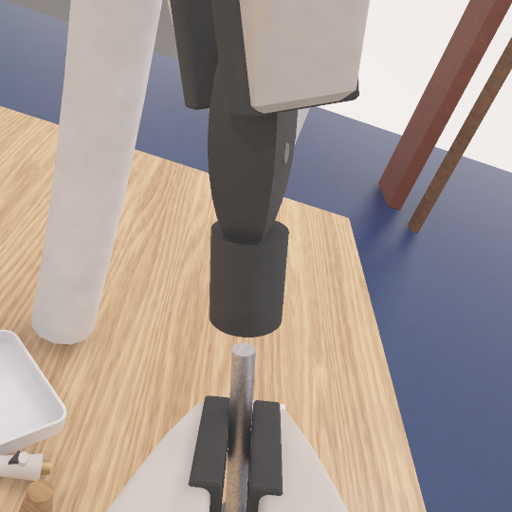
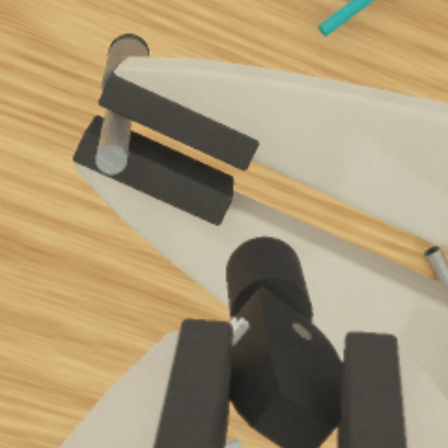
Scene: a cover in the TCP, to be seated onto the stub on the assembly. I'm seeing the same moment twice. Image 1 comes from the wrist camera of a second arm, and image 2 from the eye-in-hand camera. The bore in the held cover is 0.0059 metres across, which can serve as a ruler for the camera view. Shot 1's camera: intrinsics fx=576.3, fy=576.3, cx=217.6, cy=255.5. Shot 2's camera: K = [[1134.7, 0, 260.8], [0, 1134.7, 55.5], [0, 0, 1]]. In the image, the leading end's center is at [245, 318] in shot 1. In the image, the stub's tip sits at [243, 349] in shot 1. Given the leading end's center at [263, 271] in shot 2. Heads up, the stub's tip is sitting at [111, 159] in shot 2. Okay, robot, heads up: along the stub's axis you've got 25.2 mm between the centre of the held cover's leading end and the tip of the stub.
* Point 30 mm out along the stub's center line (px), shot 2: [101, 220]
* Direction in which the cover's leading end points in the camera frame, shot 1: [-0.02, 0.91, 0.41]
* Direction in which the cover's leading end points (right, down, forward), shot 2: [-0.08, -0.23, 0.97]
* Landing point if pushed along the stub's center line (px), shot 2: [252, 215]
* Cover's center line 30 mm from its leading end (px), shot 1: [254, 146]
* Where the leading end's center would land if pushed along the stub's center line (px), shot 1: [239, 432]
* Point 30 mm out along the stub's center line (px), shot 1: [249, 231]

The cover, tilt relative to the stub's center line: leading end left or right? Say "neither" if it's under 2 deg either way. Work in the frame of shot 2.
neither

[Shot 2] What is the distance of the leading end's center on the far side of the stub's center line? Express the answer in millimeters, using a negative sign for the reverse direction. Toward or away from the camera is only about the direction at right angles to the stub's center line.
11.9

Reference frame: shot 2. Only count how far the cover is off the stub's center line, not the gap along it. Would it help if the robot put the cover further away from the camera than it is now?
No

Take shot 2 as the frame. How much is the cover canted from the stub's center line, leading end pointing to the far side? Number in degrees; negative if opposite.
0
